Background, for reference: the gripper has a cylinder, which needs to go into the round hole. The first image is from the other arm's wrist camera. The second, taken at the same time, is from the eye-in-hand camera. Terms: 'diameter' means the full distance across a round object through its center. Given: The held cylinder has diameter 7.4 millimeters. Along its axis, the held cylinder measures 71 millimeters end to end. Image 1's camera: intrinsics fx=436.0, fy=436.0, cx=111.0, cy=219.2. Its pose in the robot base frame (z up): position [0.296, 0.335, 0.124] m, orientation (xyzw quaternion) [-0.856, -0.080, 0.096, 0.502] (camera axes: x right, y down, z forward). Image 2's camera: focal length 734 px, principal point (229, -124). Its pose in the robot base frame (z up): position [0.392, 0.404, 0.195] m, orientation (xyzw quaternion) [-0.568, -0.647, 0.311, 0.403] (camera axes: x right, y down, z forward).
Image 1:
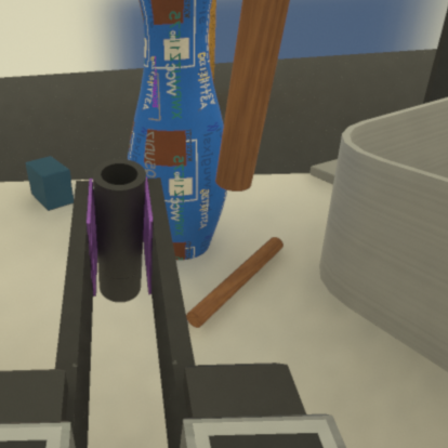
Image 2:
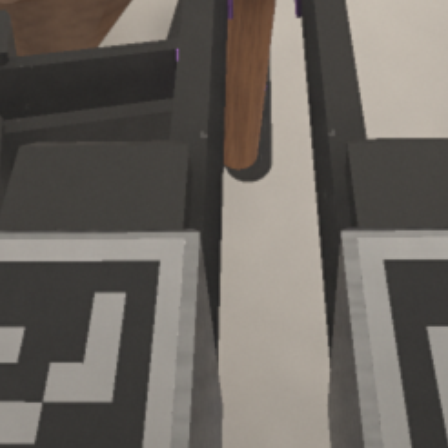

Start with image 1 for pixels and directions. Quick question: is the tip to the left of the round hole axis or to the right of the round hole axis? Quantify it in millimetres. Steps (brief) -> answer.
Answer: Tip at (233, 182), round hole at (119, 173)
Gap along the axis ≈ 1.6 mm
Pushed straight in, it lands at (232, 188)
Its miss has a component of 113.6 px to the right
Scale that way ≈ 4.66 px/mm
Offset = 113.6 / 4.66 = 24.4 mm
=> 24.4 mm right
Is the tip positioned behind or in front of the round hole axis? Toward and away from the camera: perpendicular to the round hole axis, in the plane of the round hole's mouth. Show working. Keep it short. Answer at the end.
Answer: Image 1: tip at (233, 182), round hole at (119, 173)
Image 2: tip at (237, 151), round hole at (242, 54)
Let g be the gap along the axis, d the offset away from image 1's camera, and s the offset to the right in image 1
s ≈ 24.4 mm
In image 1 it looks -1.9 mm out along the axis: 0.81 g + 0.58 d - 0.09 s = -1.9
In image 2 it looks -1.9 mm across the axis (right is positive): 1.0 d - 0.01 s = -1.9
Solving: g = 1.6 mm, d = -1.7 mm
=> In front
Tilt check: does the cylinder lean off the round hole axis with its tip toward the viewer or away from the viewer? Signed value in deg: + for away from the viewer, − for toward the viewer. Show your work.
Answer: If it were straight, the cylinder would be seen about 54° from end-on
It's seen about 60° from end-on
Its tail end leans 60 - 54 = 6° away from the viewer, so its tip points toward the viewer
=> -6
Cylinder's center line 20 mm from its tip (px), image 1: (250, 87)
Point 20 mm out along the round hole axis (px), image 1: (118, 88)
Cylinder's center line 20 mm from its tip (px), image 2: (244, 80)
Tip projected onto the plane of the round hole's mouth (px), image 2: (238, 156)
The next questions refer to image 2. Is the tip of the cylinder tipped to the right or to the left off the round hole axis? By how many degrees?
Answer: 6° left
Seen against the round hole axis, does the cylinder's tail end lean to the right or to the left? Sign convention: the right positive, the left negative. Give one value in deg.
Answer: +6
